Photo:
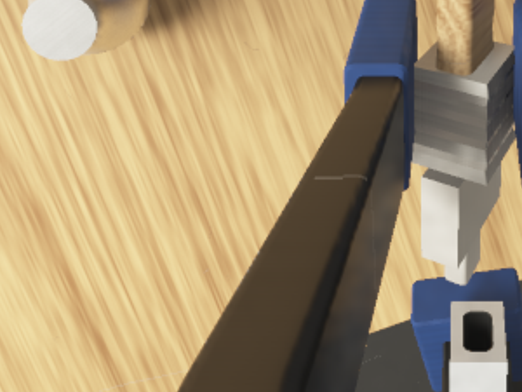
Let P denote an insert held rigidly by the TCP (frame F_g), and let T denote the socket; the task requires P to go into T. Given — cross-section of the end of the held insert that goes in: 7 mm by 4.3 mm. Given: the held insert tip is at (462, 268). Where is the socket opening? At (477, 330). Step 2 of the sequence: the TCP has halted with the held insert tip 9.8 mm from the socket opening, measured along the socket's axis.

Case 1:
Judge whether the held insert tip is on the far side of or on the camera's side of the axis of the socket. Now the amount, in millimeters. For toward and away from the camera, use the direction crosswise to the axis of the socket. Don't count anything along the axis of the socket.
Far side, 3.1 mm
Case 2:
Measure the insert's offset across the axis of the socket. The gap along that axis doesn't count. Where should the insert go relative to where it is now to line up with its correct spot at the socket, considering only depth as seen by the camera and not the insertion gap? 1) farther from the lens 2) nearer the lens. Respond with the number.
2
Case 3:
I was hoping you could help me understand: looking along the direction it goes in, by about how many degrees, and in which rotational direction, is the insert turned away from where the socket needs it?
24° clockwise
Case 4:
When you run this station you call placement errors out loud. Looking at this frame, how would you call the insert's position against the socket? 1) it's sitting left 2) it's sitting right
1
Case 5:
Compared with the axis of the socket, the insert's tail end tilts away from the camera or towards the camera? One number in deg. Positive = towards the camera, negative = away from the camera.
0
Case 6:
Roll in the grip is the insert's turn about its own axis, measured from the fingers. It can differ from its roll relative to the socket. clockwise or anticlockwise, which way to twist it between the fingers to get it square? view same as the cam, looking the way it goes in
anticlockwise
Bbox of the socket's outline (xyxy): [463, 312, 492, 350]
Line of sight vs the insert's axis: 47°
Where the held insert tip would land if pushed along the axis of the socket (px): (462, 315)
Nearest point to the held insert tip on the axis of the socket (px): (478, 283)
